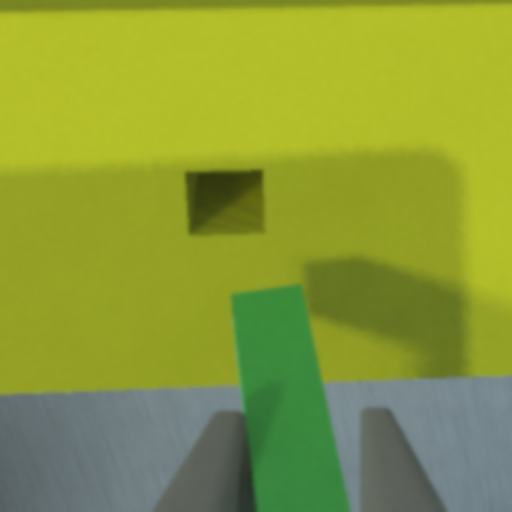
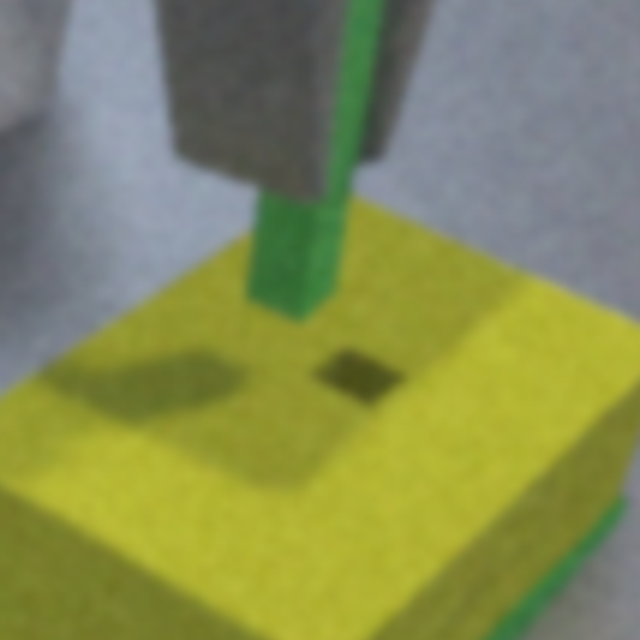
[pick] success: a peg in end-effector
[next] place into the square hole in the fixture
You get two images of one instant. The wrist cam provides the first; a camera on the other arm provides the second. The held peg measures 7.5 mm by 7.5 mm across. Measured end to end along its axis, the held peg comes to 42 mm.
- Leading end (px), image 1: (268, 316)
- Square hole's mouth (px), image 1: (225, 203)
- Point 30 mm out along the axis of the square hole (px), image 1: (204, 406)
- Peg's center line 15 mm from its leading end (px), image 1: (286, 424)
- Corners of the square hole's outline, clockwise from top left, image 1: (184, 171), (263, 169), (265, 233), (188, 236)
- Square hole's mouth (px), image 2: (357, 375)
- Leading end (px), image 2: (290, 295)
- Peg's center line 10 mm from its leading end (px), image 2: (300, 224)
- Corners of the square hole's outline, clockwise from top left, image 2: (305, 374), (344, 345), (408, 376), (370, 407)
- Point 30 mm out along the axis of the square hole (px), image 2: (416, 146)
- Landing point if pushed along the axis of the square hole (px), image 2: (275, 361)
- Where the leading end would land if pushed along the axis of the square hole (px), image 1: (270, 261)

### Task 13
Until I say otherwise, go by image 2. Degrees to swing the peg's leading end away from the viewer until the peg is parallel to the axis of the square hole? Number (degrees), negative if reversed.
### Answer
-7

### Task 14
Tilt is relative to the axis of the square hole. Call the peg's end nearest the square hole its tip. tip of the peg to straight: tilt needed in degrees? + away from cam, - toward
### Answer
-7°

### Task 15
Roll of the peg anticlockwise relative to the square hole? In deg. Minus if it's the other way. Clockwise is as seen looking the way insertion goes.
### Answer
+2

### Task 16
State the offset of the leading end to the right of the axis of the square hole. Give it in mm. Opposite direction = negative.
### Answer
-9.4

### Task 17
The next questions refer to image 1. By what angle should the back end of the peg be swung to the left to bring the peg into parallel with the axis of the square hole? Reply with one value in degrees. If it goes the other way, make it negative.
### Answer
+8
